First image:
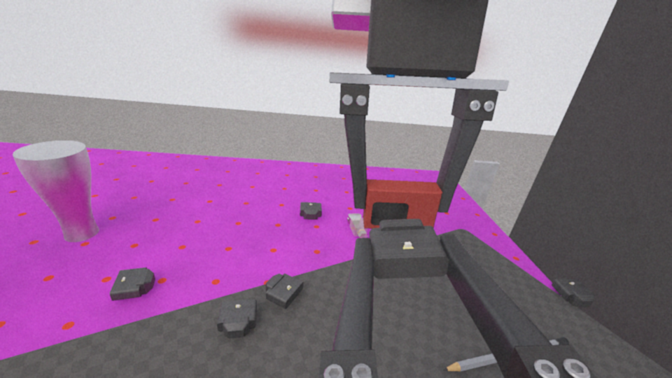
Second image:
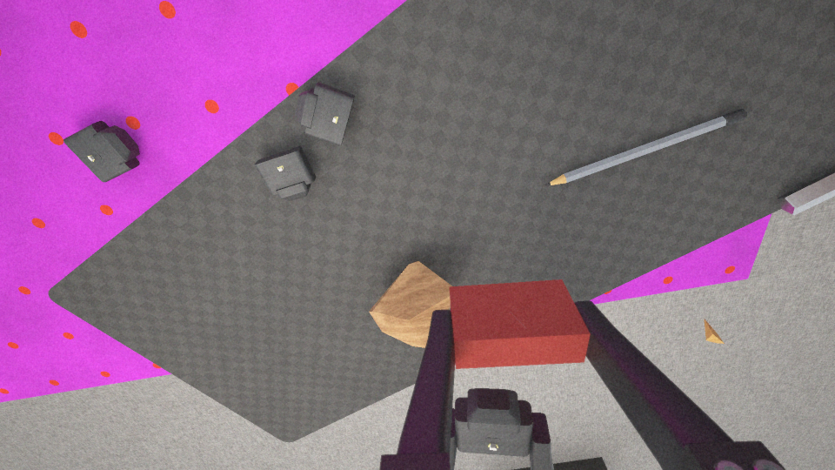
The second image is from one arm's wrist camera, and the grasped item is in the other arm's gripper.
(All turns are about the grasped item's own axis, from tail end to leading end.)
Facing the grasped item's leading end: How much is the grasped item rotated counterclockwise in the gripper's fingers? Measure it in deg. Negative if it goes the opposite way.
0

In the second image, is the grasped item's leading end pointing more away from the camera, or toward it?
Toward

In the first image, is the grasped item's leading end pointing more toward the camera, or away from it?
Away
